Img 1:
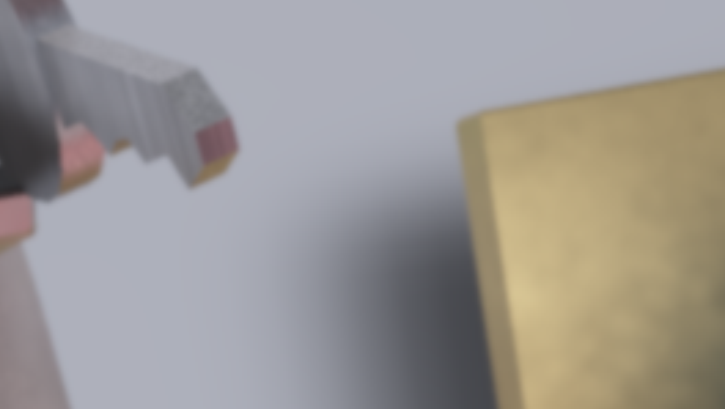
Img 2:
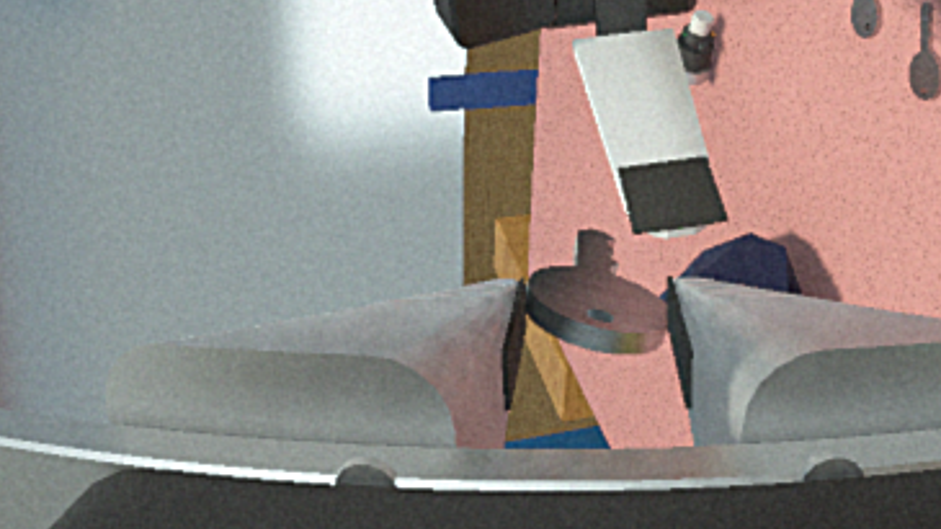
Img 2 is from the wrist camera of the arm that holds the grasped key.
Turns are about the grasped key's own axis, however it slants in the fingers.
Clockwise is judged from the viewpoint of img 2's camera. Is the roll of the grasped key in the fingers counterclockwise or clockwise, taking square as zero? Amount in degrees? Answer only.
clockwise, 15°
